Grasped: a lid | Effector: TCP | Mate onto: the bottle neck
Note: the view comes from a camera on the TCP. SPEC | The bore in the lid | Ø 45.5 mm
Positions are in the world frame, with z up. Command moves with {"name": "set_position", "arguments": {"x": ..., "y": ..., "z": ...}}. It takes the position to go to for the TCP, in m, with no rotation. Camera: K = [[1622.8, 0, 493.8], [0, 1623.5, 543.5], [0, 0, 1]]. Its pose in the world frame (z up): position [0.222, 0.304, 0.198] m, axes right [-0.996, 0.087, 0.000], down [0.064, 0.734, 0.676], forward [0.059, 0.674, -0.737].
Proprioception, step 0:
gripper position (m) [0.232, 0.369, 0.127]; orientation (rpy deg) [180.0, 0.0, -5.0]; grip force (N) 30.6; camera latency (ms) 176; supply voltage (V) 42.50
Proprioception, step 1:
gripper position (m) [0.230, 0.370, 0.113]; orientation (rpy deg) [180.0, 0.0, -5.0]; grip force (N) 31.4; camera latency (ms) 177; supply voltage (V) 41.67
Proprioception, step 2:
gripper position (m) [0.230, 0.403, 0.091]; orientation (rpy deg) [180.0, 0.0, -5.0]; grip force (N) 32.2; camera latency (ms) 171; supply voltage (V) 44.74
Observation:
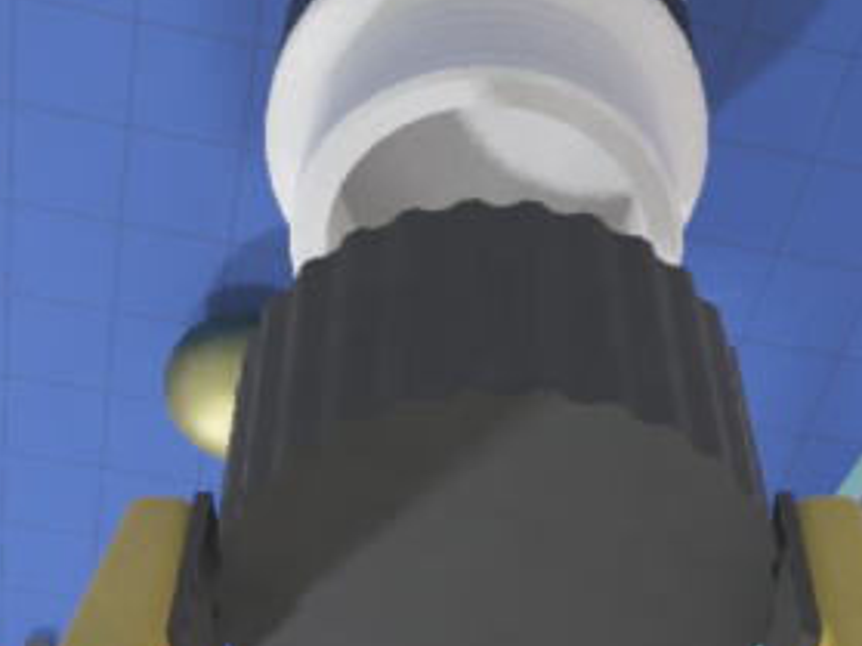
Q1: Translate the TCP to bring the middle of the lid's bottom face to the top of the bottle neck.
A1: {"name": "set_position", "arguments": {"x": 0.230, "y": 0.403, "z": 0.062}}

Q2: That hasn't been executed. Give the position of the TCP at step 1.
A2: [0.230, 0.370, 0.113]

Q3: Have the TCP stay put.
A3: {"name": "set_position", "arguments": {"x": 0.230, "y": 0.403, "z": 0.091}}

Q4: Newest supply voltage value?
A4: 44.74 V
